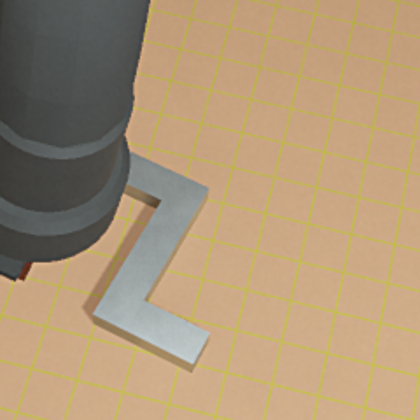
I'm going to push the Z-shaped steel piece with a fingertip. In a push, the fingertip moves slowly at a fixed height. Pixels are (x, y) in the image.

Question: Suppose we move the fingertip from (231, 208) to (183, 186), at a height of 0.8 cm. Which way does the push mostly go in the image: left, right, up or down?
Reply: left

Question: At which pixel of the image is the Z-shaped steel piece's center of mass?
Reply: (152, 254)

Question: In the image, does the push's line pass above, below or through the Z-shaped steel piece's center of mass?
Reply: Above it

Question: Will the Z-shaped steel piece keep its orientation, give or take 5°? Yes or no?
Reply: No
